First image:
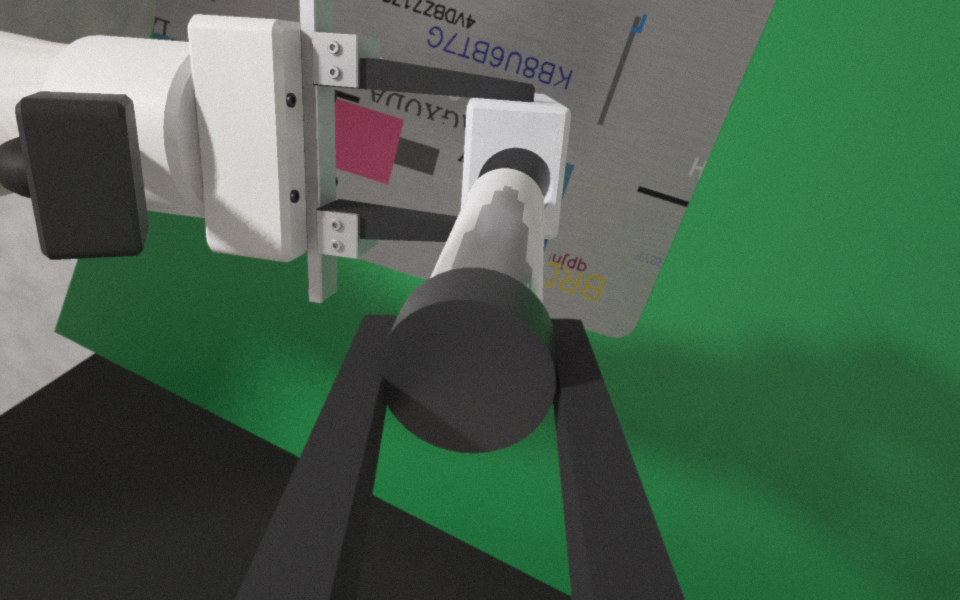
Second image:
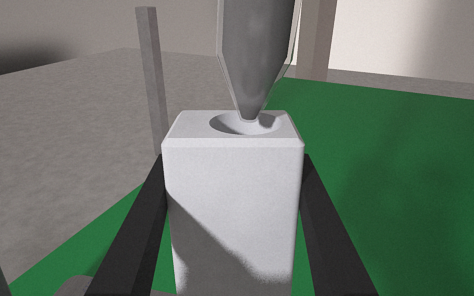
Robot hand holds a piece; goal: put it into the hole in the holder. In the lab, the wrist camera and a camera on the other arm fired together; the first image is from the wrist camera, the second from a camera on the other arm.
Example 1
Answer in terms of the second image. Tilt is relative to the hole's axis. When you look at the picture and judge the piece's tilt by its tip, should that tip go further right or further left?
The tip should go further right.
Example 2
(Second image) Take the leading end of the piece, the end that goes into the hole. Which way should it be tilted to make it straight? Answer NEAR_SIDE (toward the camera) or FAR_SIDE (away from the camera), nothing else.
NEAR_SIDE
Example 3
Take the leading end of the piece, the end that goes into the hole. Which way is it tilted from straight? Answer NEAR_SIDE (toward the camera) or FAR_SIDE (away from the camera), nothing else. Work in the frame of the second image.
FAR_SIDE
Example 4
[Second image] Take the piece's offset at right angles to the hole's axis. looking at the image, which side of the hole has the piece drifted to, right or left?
right
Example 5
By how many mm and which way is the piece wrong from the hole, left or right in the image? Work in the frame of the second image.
1.0 mm right
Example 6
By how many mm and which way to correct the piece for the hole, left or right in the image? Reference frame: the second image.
1.0 mm left
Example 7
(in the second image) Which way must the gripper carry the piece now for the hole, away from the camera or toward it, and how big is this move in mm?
Away from the camera, 1.9 mm.
